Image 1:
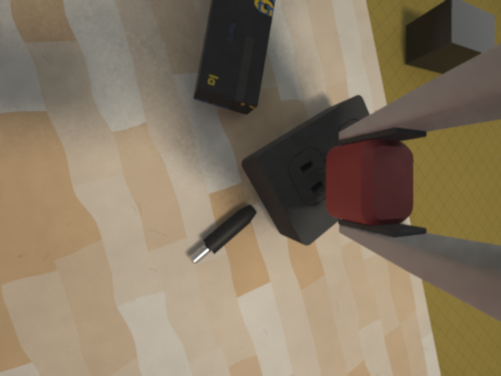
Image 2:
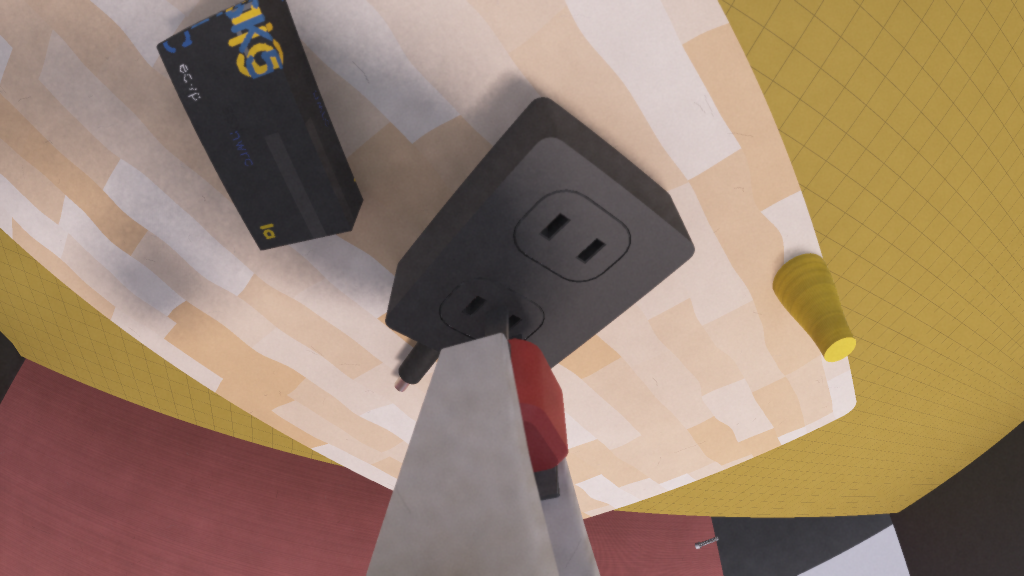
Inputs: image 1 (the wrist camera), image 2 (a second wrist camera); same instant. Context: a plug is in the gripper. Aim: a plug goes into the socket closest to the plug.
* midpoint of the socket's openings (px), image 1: [312, 176]
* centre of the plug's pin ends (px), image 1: [318, 182]
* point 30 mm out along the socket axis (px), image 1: [356, 175]
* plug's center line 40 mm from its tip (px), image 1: [387, 182]
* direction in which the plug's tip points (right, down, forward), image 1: [-0.35, -0.01, 0.94]
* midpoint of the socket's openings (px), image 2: [491, 315]
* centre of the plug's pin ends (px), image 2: [505, 323]
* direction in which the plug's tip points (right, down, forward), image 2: [-0.02, -0.68, 0.73]
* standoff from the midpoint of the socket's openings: 2 mm
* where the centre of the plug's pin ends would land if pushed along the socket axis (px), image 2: [504, 319]
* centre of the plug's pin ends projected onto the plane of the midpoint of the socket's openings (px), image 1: [316, 182]
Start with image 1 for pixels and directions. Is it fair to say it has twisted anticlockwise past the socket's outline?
No
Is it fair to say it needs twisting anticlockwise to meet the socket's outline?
Yes
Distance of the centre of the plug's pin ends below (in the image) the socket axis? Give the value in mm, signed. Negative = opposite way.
3
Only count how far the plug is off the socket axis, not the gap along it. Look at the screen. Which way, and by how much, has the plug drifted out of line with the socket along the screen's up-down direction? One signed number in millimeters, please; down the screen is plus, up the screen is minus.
+3 mm
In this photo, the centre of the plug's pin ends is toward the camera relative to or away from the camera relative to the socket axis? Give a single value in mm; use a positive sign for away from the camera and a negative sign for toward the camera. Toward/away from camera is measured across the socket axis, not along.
3
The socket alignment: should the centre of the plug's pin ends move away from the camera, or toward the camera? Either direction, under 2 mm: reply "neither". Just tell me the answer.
toward
